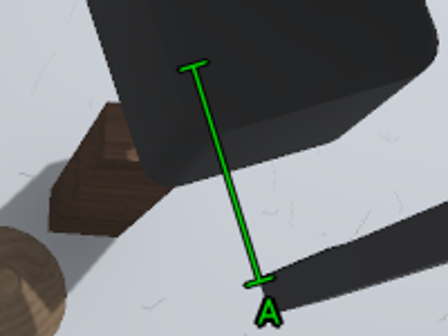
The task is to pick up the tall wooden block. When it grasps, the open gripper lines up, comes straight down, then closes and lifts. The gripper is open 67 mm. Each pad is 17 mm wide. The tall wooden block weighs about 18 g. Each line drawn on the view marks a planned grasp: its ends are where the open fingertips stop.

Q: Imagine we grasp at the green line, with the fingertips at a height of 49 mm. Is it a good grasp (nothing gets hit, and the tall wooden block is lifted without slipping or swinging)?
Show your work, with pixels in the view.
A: Open fingertips: (193, 66) and (259, 281)
Way in: clear.
Between the pads: nothing. They close 6 mm to the side of it.
Answer: No
